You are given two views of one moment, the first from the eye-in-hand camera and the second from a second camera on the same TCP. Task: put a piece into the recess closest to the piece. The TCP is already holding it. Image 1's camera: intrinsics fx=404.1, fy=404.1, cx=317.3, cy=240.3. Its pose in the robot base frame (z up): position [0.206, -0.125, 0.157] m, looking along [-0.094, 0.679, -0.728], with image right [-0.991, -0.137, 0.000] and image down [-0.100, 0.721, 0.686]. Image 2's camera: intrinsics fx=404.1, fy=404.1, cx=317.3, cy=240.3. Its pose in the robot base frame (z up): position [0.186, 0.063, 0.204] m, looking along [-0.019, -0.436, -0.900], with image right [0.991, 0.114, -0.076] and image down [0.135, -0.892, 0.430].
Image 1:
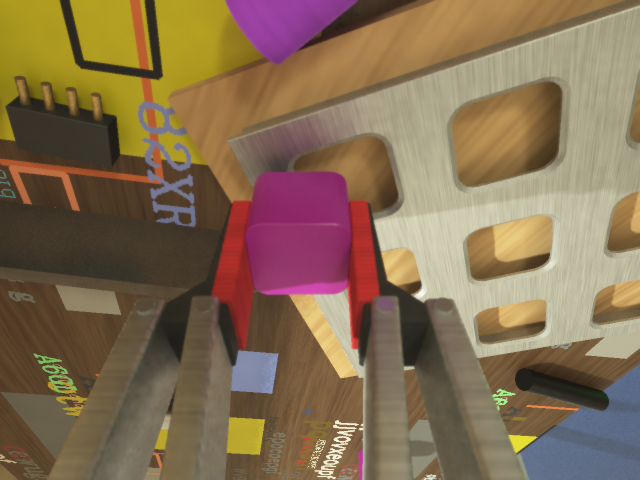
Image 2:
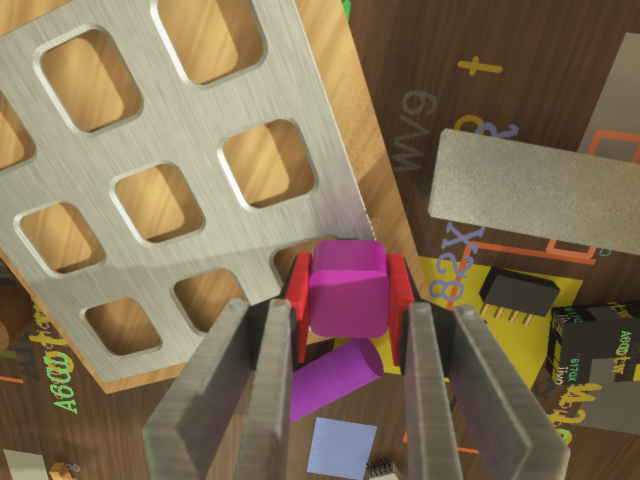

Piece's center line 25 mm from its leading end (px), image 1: [299, 255]
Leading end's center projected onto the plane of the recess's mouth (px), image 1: [302, 198]
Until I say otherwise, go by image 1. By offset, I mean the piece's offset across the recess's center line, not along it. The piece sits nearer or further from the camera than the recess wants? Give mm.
Further, 5.2 mm.
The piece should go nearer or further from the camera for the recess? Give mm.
Nearer, 5.2 mm.
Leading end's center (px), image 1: [301, 208]
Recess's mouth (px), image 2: [314, 274]
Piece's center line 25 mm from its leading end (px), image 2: [348, 301]
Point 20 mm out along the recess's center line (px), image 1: [350, 221]
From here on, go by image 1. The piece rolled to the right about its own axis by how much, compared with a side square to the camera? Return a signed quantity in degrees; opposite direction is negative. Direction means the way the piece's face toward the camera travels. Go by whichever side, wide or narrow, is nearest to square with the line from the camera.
-4
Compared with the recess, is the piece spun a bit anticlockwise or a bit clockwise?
clockwise
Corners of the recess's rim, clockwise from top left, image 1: [287, 161], [382, 132], [402, 208], [318, 230]
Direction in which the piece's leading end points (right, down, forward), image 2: [0.08, -0.44, 0.90]
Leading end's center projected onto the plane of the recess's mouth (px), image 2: [349, 264]
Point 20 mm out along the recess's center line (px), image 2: [310, 297]
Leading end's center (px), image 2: [349, 271]
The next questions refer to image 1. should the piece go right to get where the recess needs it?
yes
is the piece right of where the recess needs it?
no
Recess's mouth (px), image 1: [347, 186]
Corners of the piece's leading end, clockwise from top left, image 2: [313, 239], [386, 240], [382, 301], [315, 299]
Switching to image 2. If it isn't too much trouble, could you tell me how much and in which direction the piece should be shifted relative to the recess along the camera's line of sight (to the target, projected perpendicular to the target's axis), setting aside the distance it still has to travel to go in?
7.2 mm away from the camera
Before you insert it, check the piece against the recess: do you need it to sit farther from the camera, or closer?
Farther
